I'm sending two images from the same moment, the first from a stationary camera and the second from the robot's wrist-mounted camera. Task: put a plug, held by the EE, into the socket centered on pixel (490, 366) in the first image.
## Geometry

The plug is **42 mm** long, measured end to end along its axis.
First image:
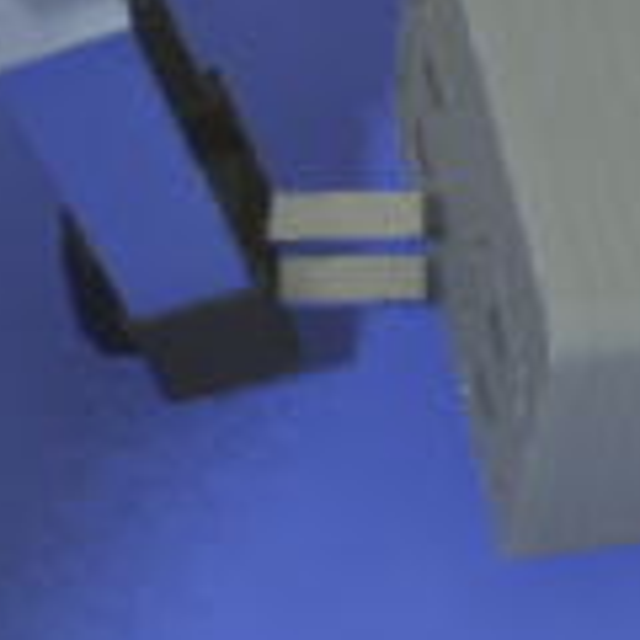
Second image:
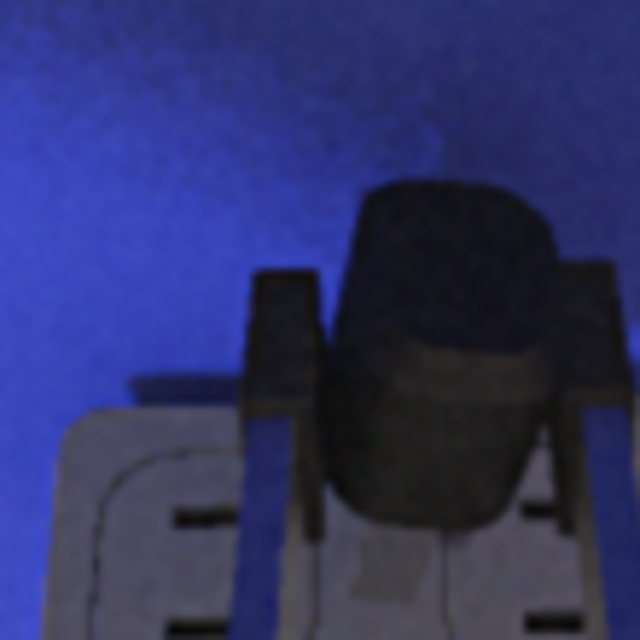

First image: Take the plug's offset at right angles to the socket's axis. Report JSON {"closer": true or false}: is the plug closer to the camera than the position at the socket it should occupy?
{"closer": false}
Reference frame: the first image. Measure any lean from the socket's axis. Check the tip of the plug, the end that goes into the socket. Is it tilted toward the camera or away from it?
Toward the camera
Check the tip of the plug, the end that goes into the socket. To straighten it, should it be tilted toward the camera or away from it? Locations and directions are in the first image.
Away from it
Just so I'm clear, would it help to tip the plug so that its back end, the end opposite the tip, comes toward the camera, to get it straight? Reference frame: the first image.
Yes
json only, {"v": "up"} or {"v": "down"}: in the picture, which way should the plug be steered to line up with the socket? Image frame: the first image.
{"v": "down"}
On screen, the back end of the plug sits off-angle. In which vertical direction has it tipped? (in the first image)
Up
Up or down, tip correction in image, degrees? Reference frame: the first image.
Up 6°
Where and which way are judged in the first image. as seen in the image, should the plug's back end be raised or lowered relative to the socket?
it should be lowered.
